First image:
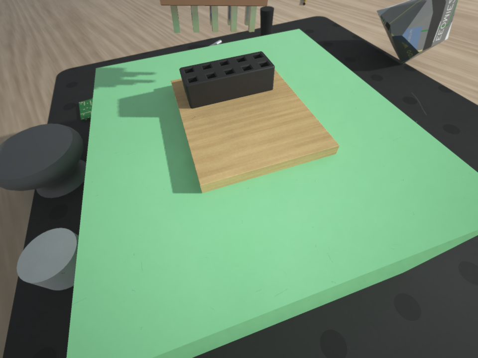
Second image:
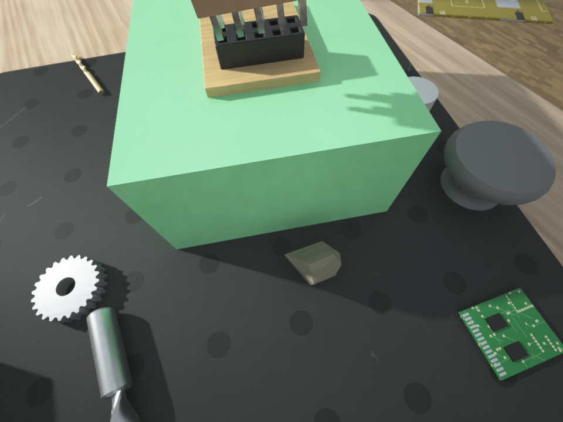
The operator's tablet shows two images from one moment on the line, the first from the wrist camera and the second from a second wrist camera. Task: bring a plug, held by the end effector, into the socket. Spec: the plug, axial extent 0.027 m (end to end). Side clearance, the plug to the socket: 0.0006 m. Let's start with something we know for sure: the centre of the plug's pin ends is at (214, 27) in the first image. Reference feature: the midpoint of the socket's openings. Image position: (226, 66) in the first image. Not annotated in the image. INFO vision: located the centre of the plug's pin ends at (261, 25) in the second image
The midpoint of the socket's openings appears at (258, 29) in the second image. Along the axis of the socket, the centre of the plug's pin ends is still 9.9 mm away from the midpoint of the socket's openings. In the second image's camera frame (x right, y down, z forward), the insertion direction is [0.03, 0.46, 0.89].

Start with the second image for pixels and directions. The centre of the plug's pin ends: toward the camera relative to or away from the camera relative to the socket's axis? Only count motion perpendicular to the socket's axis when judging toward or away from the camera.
toward
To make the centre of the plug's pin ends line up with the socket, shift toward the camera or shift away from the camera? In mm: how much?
16.0 mm away
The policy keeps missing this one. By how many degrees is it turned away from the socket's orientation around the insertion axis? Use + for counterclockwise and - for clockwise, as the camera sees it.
-7°
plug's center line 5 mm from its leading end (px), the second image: (258, 11)
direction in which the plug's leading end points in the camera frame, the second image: [0.13, 0.44, 0.89]
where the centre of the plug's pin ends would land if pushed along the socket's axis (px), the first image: (216, 51)
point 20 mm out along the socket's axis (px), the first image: (221, 12)
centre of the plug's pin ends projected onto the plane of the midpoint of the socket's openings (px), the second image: (263, 50)
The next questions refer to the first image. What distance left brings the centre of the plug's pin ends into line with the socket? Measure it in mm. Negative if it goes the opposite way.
-3.7
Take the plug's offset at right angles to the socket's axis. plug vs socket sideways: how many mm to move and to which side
3.7 mm, right
